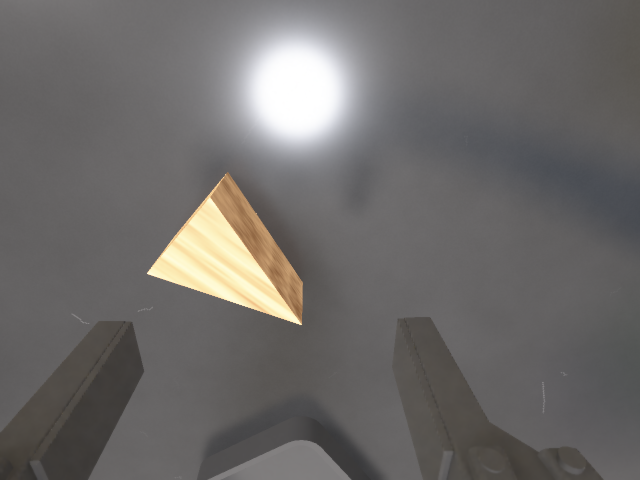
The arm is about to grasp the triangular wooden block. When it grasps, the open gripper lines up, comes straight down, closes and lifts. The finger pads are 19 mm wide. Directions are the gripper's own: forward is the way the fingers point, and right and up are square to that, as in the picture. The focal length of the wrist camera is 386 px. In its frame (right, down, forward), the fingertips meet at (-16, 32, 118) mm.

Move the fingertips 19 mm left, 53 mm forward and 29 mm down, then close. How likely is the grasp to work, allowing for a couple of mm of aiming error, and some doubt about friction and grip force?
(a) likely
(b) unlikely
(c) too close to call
c

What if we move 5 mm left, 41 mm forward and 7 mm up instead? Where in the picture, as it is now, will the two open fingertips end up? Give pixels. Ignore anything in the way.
(164, 261) and (362, 259)

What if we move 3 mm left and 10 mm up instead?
(122, 318) and (388, 315)

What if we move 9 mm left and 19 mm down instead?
(122, 394) and (361, 389)

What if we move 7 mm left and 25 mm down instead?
(131, 406) and (366, 401)

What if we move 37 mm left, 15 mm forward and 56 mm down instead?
(86, 432) and (283, 428)

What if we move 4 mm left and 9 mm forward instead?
(137, 327) and (376, 324)

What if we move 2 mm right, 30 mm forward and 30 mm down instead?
(187, 353) and (377, 350)

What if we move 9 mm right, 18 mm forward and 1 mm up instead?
(186, 308) and (409, 305)
